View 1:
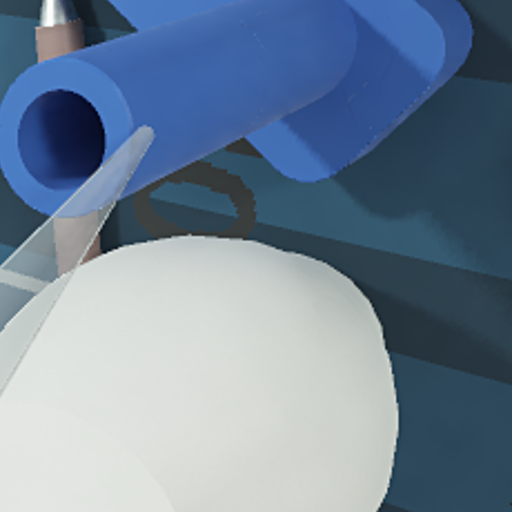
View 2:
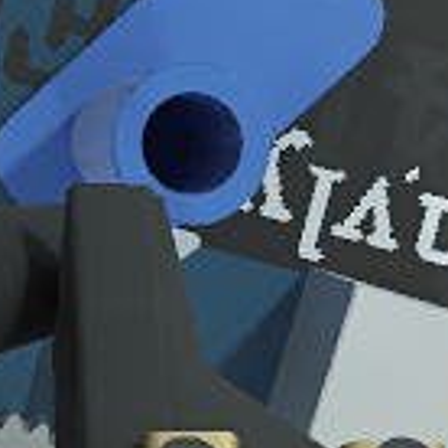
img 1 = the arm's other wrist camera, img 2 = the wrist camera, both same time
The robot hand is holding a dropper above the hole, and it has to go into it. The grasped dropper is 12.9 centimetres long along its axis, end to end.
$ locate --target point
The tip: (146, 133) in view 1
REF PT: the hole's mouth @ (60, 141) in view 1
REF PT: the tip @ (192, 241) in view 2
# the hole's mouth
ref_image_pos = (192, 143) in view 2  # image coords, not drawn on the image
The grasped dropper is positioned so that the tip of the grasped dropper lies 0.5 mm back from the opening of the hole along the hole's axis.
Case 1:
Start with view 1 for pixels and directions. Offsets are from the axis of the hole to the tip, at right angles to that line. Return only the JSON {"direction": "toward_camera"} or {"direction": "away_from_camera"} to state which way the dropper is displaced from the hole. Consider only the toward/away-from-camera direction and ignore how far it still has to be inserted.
{"direction": "toward_camera"}

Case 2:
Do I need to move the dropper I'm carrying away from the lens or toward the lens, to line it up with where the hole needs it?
I need to move it away from the lens.

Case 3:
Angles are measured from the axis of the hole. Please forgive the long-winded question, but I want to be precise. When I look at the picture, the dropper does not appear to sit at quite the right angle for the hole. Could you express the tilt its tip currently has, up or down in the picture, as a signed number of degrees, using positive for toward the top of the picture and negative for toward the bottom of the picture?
+19°

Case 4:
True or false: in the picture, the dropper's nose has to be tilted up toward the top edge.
False

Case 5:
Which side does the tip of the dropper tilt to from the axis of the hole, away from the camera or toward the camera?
toward
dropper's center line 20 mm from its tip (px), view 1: (75, 224)
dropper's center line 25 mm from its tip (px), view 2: (146, 250)
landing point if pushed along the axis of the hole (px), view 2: (191, 241)
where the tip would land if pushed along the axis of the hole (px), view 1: (148, 132)

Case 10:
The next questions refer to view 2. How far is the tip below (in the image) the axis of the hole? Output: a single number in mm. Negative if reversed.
13

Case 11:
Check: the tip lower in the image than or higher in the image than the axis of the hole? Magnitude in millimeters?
13 mm lower
